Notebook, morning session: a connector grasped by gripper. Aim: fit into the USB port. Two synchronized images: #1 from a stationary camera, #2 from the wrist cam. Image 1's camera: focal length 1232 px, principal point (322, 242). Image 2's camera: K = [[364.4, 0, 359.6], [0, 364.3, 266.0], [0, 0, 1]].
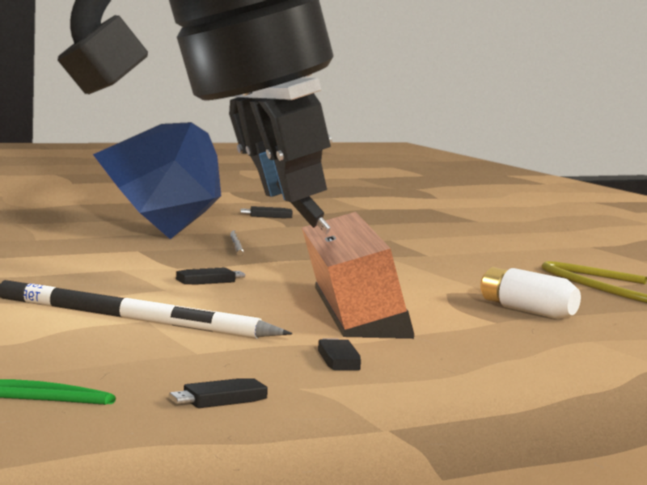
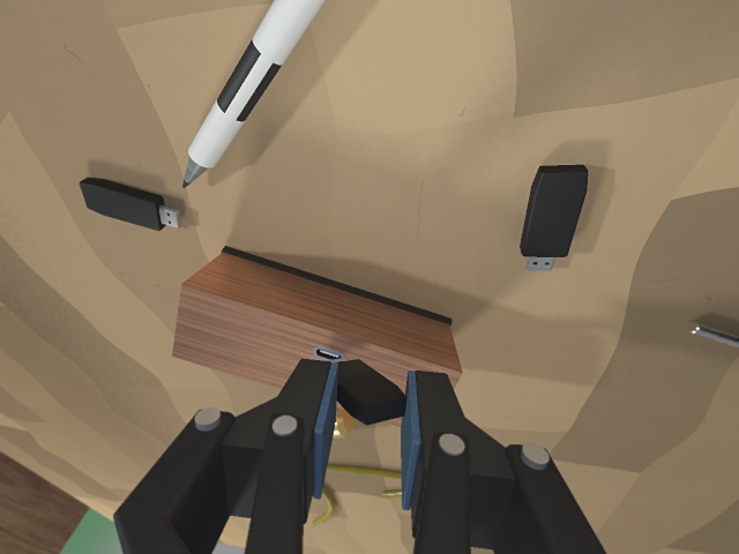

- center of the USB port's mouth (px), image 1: (330, 238)
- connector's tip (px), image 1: (328, 231)
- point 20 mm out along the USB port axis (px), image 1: (320, 200)
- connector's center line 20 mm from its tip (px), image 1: (301, 201)
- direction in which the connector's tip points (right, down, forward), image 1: [0.65, 0.74, -0.17]
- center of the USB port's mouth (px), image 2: (328, 355)
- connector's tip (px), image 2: (331, 363)
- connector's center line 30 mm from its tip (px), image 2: (374, 400)
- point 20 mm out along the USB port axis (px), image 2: (317, 397)
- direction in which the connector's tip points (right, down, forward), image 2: [-0.43, -0.07, 0.90]
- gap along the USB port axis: 4 mm
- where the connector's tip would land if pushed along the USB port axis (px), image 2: (333, 356)
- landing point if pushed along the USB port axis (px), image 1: (330, 238)
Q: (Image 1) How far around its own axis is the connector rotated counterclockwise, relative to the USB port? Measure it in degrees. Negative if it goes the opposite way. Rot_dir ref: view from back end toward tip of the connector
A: 14.0
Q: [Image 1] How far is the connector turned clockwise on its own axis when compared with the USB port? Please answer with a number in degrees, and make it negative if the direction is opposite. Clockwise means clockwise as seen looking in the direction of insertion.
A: -14.0
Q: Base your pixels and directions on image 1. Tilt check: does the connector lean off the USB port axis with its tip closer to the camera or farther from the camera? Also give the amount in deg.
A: closer, 24.1 degrees
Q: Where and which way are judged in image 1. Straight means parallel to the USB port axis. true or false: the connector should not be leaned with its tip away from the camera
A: false
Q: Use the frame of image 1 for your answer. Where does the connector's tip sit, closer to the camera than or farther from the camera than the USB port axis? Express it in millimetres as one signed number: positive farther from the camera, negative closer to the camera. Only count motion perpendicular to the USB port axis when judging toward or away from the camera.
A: 2
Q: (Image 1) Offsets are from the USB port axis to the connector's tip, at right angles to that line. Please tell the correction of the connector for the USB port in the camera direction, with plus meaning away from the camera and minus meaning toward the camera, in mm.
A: -2 mm
